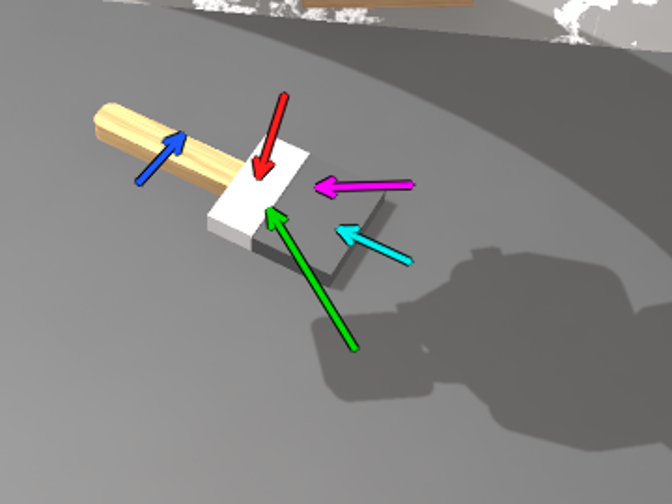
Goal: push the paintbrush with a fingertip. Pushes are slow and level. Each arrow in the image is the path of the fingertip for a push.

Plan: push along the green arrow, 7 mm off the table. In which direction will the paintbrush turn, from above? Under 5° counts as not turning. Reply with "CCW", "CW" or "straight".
CCW
